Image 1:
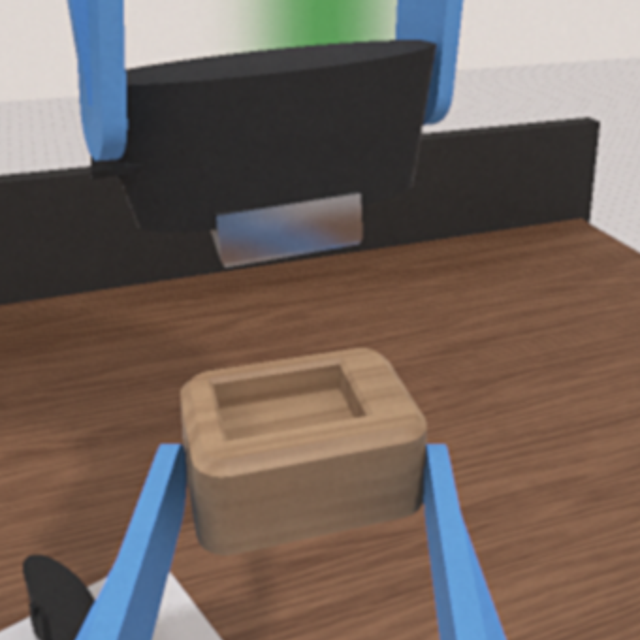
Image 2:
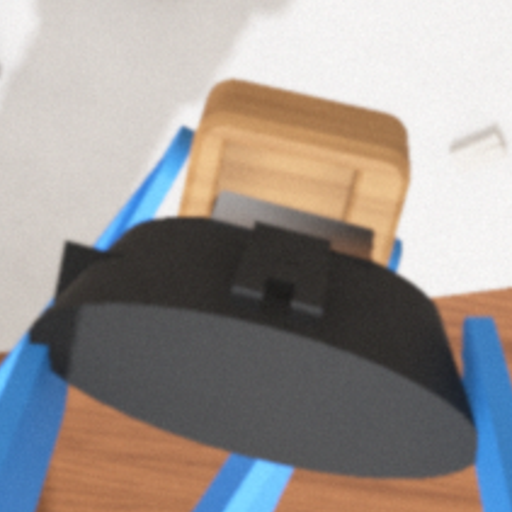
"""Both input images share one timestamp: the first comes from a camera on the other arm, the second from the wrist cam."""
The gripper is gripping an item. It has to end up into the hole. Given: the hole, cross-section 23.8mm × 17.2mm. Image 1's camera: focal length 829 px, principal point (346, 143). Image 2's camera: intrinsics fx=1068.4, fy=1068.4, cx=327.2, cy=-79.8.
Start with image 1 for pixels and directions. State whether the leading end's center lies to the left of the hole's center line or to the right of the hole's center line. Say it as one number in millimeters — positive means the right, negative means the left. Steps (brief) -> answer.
Leading end at (283, 236), hole at (287, 396)
Gap along the axis ≈ 27.1 mm
Pushed straight in, it lands at (286, 374)
Its miss has a component of 1.0 px to the left
Scale that way ≈ 5.63 px/mm
Offset = 1.0 / 5.63 = 0.2 mm
So: -0.2

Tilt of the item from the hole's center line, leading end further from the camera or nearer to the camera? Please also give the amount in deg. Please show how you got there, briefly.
Leading end at (283, 236)
30 mm back along its center line: (268, 66)
If it were straight, that would be at (279, 65)
The difference has a component of 0.4 px nearer to the camera
At about 1.24 px/mm, that's 0.4 / 1.24 = 0.3 mm
Its tail end leans asin(0.3 / 30) = 1° that way, so its leading end points further from the camera
So: 1° further

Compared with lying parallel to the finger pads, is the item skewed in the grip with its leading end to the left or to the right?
Right

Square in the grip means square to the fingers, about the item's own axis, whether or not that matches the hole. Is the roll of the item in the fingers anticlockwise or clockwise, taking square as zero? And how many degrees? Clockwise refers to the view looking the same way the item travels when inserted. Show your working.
Across its leading end, its midline runs from (218, 247) to (345, 226)
Square in the fingers, that would run from (222, 253) to (339, 221)
So it's rolled about 14° clockwise
So: 14° clockwise

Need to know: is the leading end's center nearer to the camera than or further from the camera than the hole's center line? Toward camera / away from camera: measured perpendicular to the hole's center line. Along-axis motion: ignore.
Further

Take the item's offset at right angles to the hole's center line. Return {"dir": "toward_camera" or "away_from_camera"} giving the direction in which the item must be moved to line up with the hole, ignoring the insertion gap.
{"dir": "toward_camera"}

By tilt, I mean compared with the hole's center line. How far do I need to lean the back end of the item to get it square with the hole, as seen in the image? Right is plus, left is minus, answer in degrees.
3°

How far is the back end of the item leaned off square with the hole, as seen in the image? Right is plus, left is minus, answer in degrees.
-3°
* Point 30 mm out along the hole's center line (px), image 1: (284, 236)
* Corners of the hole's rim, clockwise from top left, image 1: (212, 380), (339, 360), (367, 413), (227, 437)
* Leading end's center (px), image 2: (286, 255)
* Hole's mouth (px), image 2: (282, 200)
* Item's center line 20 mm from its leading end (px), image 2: (266, 337)
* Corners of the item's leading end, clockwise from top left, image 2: (225, 190), (370, 228), (345, 319), (204, 281)
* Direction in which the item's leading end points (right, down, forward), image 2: [0.09, -0.25, 0.97]
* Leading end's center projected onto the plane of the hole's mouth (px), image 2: (297, 168)
